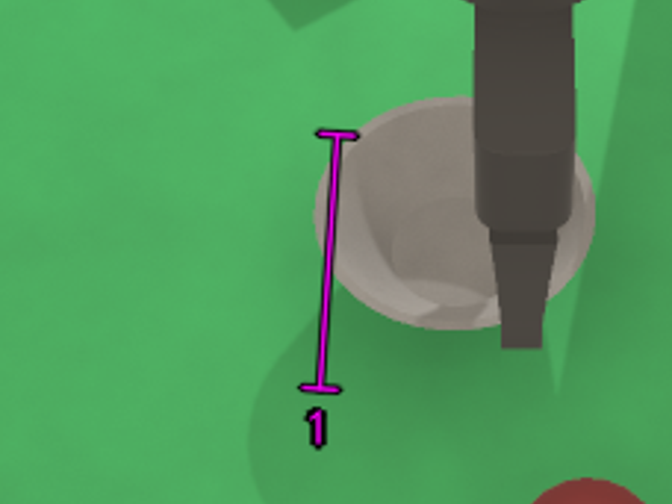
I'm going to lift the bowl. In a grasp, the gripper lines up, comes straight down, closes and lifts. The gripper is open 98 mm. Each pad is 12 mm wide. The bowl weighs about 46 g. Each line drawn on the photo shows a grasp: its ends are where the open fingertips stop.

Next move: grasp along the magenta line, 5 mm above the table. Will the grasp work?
No
